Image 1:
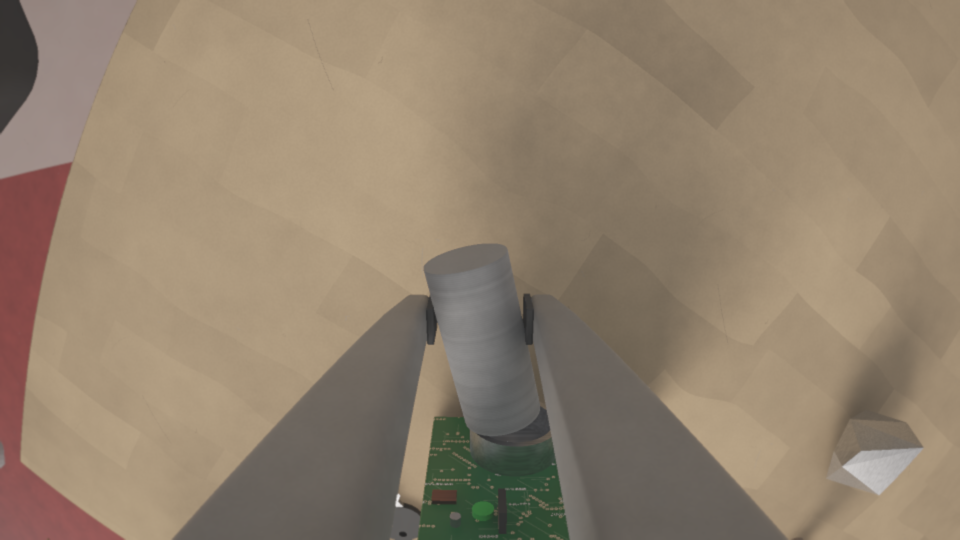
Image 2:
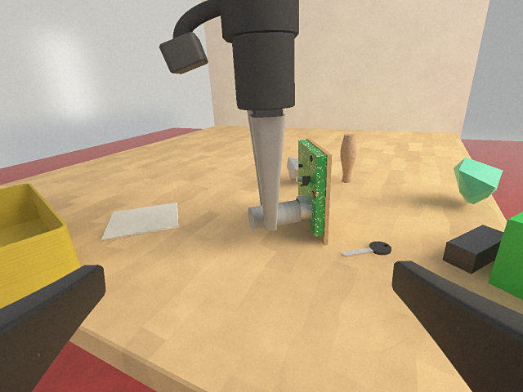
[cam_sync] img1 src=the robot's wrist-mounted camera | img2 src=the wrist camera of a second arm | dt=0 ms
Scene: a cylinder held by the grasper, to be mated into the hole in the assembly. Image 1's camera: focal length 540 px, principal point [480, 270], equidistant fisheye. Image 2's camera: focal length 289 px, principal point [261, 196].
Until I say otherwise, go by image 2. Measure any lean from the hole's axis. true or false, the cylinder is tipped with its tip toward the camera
false
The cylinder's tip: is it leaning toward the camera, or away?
away
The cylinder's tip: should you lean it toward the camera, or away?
toward
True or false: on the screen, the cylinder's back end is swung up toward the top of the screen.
False
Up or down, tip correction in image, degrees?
Down 4.4°
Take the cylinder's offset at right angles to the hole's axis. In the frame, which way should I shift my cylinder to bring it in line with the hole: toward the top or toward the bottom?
top
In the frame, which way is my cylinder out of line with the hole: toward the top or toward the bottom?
bottom
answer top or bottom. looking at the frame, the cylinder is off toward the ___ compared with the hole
bottom
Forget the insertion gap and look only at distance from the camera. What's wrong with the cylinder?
Too close to the camera.
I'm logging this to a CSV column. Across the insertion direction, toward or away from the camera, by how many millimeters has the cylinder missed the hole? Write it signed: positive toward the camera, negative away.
3.8
